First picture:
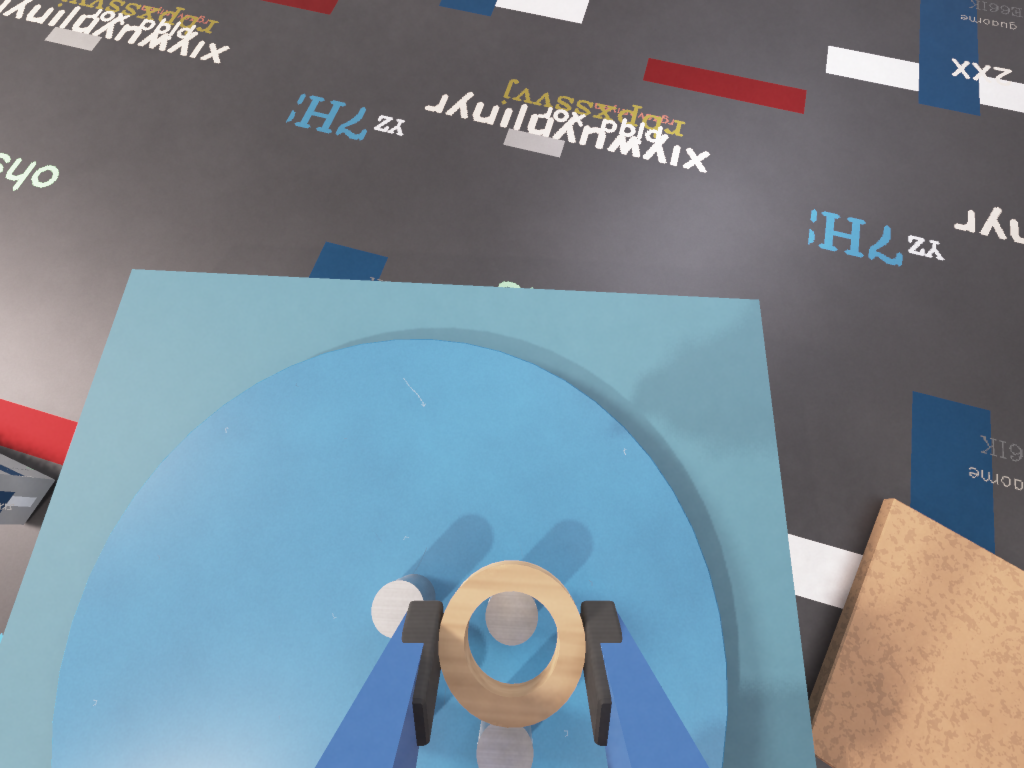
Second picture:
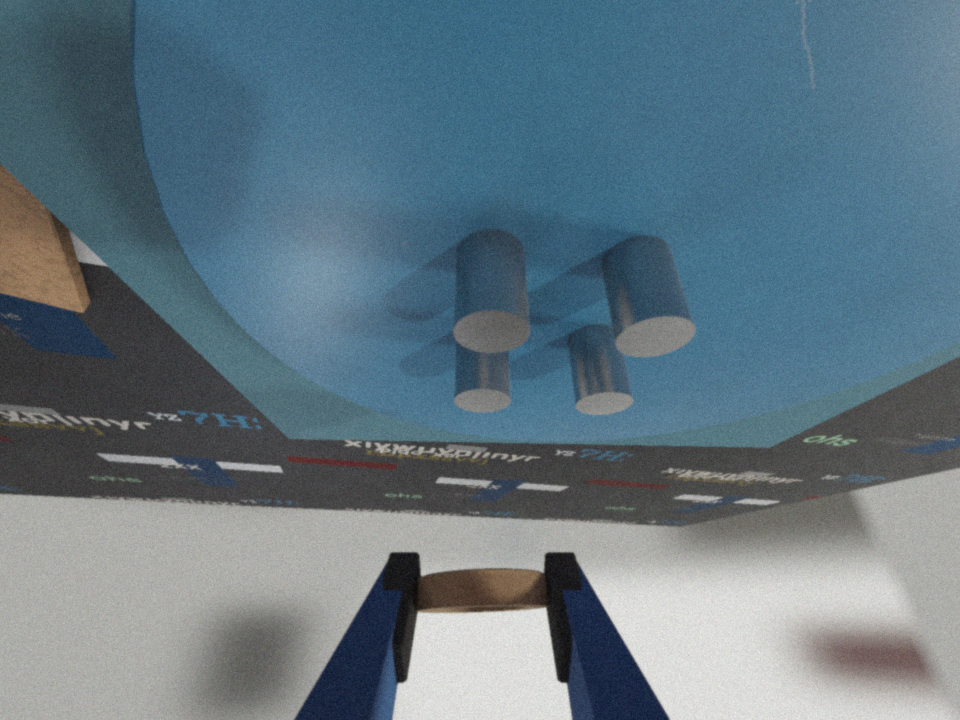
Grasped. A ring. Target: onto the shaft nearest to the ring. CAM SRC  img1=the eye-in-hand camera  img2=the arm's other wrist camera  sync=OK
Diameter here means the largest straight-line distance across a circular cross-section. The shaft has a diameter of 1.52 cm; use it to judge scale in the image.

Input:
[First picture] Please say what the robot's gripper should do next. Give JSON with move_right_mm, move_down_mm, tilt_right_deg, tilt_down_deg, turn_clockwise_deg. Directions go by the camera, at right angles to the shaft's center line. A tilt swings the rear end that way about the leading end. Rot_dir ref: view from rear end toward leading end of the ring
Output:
{"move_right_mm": -0.2, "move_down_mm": 3.5, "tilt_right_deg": 2, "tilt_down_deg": -4, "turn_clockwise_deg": 0}
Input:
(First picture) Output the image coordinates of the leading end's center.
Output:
[512, 633]
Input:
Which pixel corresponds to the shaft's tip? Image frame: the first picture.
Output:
[511, 615]
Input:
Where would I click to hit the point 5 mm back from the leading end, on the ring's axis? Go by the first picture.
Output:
[511, 640]
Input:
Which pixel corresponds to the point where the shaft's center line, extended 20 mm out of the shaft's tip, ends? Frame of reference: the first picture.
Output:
[511, 630]
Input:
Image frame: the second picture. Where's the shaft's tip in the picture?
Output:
[482, 401]
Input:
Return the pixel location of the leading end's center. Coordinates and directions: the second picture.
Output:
[481, 576]
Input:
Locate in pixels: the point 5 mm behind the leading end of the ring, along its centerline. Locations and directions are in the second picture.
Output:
[482, 602]
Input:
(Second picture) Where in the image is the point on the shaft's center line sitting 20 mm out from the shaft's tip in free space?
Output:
[482, 476]
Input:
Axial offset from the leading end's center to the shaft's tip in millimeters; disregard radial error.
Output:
41.3 mm
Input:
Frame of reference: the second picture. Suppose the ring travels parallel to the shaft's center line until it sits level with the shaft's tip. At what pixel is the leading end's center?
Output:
[481, 406]
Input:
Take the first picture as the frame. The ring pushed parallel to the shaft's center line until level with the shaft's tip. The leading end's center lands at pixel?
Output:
[512, 602]
